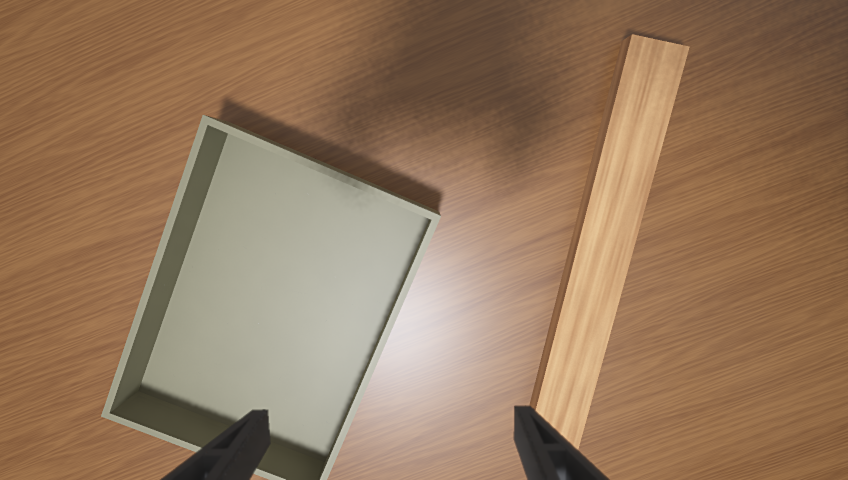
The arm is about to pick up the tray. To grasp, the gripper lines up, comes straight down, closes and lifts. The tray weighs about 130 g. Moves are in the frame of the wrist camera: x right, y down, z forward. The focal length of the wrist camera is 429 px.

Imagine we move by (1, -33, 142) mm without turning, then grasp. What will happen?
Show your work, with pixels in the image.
Open fingertips: (354, 272) and (467, 270)
Their height above the table: 10 mm
Way in: clear.
The fingers overlap it by 19 mm from their tips.
Width at the pads: 8 mm
Once gripped, the pads press on it head-on.
Weight: about 130 g
Center of mass: (277, 308), 87 mm horizontally from the middle of where it's gripped
The pads can hold that.
Answer: It's held firmly, and lifts cleanly.

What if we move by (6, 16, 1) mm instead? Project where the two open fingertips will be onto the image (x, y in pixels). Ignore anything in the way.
(291, 479) and (532, 475)

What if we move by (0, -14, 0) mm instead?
(269, 377) and (513, 374)

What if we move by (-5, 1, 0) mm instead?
(250, 430) and (494, 426)

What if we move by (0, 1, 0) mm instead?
(269, 428) and (513, 425)

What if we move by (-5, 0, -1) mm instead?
(249, 427) and (495, 423)

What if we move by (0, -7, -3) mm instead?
(267, 406) and (518, 402)

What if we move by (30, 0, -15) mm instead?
(367, 452) and (645, 447)
